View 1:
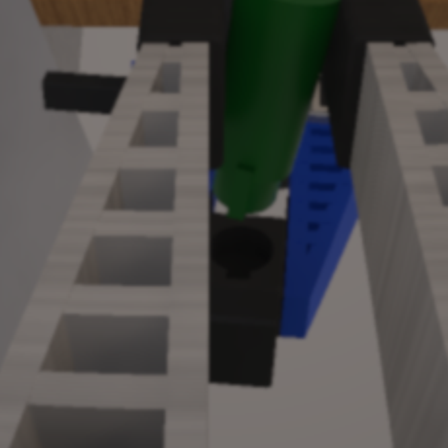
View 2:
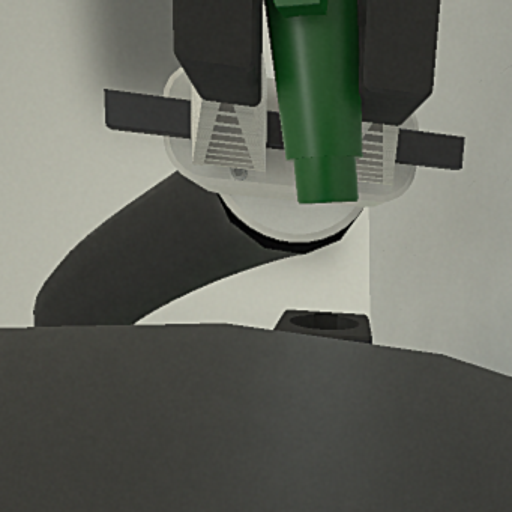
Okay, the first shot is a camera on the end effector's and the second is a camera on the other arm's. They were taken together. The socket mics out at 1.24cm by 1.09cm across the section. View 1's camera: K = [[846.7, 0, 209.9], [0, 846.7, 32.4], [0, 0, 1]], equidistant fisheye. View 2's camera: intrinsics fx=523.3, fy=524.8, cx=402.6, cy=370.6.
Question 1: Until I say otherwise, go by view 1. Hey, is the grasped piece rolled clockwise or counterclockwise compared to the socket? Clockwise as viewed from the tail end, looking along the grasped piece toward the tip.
Clockwise
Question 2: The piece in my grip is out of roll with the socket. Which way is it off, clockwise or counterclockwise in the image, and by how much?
Clockwise, by 8.9°.
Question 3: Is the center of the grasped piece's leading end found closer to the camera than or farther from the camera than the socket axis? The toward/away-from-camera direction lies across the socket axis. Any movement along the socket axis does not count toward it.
Closer
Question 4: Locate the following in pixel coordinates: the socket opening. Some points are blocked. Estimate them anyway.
(241, 248)
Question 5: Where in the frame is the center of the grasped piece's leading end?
(244, 192)
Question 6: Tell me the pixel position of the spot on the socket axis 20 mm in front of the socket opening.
(245, 155)
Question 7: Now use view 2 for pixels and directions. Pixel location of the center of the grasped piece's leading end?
(328, 202)
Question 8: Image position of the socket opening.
(324, 321)
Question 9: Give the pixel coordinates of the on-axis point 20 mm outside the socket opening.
(330, 186)
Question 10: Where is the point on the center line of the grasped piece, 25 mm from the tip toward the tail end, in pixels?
(312, 17)
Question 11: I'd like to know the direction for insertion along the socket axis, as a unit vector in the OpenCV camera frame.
[-0.08, 0.95, 0.29]
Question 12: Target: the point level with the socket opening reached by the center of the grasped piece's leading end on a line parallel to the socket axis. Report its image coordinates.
(323, 314)
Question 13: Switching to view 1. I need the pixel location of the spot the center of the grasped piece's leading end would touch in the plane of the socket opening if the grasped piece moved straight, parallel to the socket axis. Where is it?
(240, 274)
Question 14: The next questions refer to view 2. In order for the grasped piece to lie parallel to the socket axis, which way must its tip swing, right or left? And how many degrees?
Left, 7.6°
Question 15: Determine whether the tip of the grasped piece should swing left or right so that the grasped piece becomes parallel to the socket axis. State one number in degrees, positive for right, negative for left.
-7.6
